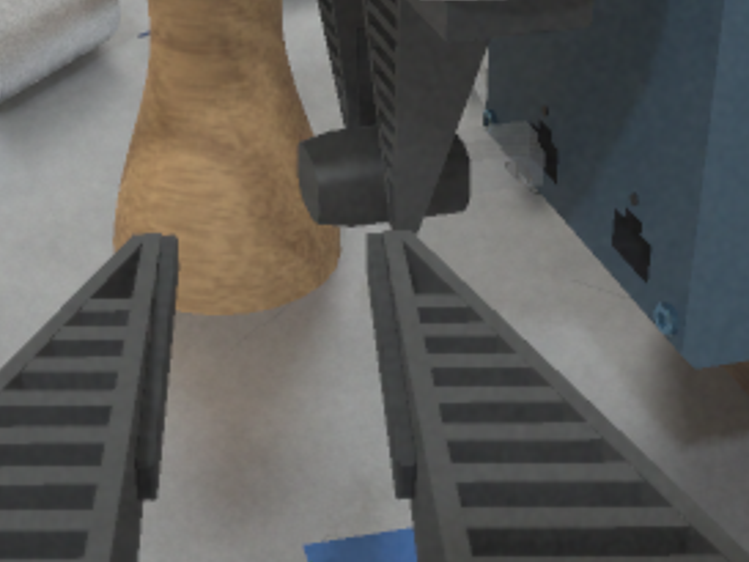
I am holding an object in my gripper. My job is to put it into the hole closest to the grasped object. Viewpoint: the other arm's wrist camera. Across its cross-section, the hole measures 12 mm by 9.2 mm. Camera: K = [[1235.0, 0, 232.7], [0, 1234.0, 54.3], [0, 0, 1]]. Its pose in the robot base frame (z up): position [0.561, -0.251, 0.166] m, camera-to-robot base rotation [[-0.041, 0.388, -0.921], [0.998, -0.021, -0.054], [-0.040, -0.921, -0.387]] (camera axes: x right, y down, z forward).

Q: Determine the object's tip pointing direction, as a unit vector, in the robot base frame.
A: [-0.23, 0.97, 0.00]
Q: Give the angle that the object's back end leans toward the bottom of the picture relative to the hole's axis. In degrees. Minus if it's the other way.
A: 0
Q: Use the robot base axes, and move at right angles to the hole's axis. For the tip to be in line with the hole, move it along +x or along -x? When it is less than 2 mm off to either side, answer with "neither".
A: neither
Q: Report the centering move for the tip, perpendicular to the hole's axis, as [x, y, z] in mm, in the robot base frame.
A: [0.0, 0.0, -0.1]
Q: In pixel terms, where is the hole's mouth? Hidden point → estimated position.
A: (543, 152)
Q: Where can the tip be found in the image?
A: (531, 153)
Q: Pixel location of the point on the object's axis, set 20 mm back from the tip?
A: (427, 166)
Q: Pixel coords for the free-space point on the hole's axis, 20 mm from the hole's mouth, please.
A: (439, 165)
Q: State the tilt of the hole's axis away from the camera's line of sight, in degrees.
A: 68
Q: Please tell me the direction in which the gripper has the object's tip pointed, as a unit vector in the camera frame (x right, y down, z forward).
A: [0.98, -0.11, 0.16]
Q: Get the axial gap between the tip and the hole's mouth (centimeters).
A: 0.23
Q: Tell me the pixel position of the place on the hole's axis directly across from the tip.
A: (531, 153)
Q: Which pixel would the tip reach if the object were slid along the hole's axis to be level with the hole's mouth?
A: (543, 151)
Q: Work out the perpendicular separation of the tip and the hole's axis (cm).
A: 0.01
